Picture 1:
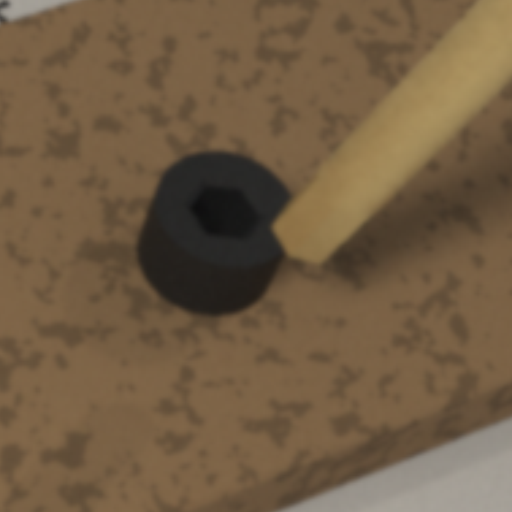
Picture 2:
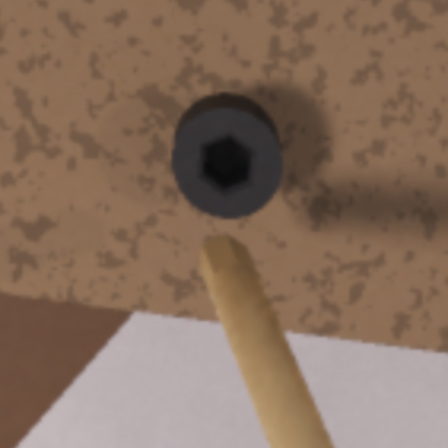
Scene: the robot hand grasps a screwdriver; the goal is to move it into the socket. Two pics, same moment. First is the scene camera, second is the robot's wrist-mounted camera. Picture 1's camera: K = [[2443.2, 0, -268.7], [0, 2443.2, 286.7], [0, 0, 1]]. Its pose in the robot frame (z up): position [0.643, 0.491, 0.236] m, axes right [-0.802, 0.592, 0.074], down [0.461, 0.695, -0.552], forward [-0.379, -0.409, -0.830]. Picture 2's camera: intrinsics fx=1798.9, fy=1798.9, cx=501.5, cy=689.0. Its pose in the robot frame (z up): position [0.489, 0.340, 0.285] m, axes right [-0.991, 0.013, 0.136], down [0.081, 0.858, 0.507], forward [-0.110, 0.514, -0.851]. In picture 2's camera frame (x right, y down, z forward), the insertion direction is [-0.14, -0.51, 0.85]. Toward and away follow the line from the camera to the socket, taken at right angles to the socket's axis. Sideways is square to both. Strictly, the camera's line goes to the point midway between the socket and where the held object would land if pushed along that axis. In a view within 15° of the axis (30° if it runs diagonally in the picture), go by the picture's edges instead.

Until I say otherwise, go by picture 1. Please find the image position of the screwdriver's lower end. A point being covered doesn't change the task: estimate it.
[301, 236]
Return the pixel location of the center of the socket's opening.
[226, 207]
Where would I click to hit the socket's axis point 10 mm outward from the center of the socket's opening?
[248, 153]
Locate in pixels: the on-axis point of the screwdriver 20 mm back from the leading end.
[402, 133]
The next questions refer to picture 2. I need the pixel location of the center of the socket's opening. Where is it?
[227, 164]
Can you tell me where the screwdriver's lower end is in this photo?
[222, 255]
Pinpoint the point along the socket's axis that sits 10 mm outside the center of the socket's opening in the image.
[228, 183]
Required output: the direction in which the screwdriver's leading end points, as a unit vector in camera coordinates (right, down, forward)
[-0.30, -0.63, 0.72]
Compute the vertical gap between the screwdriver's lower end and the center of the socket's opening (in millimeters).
8.5 mm
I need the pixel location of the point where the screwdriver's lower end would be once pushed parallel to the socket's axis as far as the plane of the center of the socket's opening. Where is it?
[221, 237]
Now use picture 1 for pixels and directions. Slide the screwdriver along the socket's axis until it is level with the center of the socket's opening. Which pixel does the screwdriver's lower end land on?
[279, 281]
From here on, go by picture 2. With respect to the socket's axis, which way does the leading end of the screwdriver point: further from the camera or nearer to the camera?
nearer
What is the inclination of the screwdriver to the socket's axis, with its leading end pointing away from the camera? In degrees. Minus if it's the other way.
-9.6
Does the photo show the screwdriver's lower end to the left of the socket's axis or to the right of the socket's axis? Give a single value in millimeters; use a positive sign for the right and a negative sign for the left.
-1.0
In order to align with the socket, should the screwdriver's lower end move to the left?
no
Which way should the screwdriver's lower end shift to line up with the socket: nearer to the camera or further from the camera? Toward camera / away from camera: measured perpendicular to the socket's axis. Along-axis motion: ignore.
nearer
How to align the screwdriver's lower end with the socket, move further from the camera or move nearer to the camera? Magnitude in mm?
nearer, 10.7 mm
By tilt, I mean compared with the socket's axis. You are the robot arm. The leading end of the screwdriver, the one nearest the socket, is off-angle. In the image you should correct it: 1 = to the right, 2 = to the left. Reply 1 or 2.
1
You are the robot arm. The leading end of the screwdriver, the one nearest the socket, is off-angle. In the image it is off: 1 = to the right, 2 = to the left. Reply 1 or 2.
2
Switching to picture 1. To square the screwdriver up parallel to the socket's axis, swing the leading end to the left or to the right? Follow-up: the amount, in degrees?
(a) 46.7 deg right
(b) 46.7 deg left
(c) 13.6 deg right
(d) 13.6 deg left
c
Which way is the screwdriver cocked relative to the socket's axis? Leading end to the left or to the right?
left
